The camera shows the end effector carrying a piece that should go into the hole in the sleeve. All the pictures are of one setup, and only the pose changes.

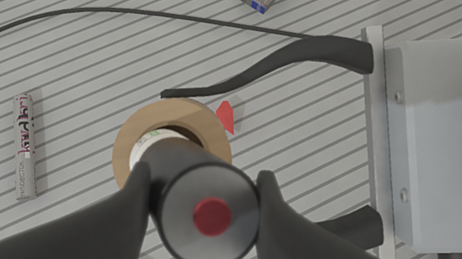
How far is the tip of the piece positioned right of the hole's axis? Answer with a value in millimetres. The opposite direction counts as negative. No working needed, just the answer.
-2.5
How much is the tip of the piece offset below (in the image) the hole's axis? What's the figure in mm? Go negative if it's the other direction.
-0.3
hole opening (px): [171, 160]
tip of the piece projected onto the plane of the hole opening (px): [164, 159]
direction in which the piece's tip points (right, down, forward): [-0.13, 0.01, 0.99]

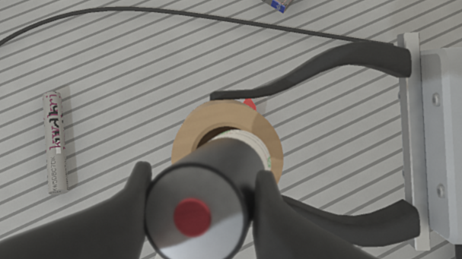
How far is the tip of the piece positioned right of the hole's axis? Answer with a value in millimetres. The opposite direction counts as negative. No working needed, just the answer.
2.6
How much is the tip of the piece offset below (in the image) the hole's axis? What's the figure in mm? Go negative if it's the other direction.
-2.1
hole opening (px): [226, 158]
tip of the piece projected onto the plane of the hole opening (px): [234, 152]
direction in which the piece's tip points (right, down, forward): [0.26, 0.01, 0.97]

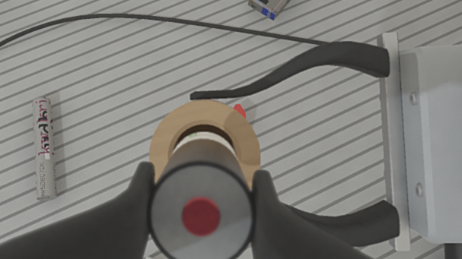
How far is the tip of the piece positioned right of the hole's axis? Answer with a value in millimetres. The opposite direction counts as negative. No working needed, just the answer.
0.0
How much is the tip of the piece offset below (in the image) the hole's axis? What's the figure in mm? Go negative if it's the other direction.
0.0
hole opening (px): [204, 156]
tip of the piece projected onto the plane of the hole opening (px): [204, 156]
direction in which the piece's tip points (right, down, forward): [0.09, 0.03, 1.00]

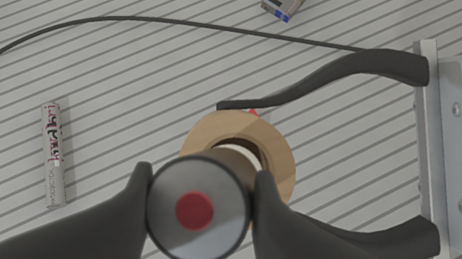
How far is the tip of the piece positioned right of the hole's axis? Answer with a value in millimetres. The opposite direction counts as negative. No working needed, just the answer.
-2.4
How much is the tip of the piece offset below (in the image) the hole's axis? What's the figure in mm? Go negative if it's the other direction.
0.1
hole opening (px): [235, 171]
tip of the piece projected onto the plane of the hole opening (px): [228, 172]
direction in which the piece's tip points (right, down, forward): [0.22, 0.10, 0.97]

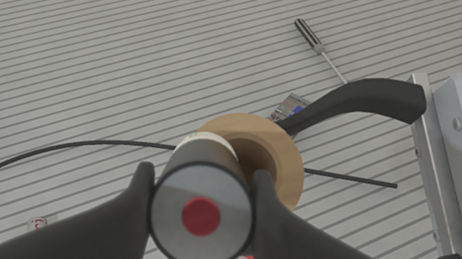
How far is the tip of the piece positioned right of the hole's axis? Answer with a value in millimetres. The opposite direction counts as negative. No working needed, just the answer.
-12.4
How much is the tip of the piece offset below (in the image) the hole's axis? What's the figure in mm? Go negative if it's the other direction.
-1.0
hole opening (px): [241, 170]
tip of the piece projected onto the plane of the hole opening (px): [203, 168]
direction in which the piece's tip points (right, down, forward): [0.09, 0.03, 1.00]

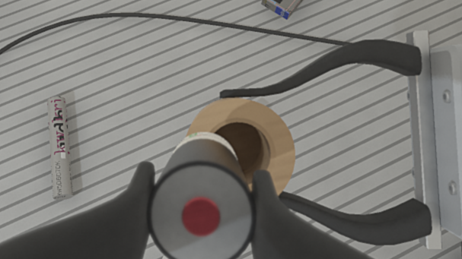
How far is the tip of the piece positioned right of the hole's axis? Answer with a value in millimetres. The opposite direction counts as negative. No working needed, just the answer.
-12.3
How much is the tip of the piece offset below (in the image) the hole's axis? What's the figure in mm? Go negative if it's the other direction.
0.7
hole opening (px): [238, 154]
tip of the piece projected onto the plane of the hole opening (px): [204, 156]
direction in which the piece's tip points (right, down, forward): [0.09, 0.03, 1.00]

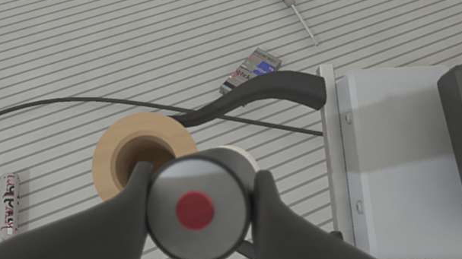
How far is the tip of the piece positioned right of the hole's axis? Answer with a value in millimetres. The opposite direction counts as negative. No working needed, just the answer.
28.6
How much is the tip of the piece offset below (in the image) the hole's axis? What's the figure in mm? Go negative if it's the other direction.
6.8
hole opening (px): [145, 165]
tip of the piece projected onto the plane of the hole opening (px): [224, 183]
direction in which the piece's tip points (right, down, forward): [0.21, 0.10, 0.97]

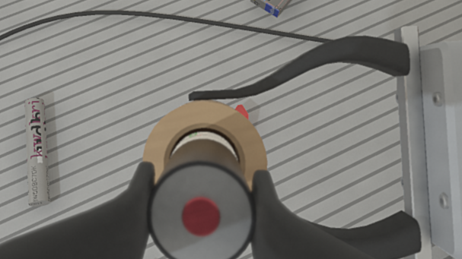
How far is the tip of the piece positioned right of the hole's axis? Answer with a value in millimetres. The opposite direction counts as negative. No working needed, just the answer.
-0.1
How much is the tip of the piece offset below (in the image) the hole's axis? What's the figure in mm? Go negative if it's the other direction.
0.1
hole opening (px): [204, 164]
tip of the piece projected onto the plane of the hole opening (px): [203, 164]
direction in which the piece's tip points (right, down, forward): [0.09, 0.03, 1.00]
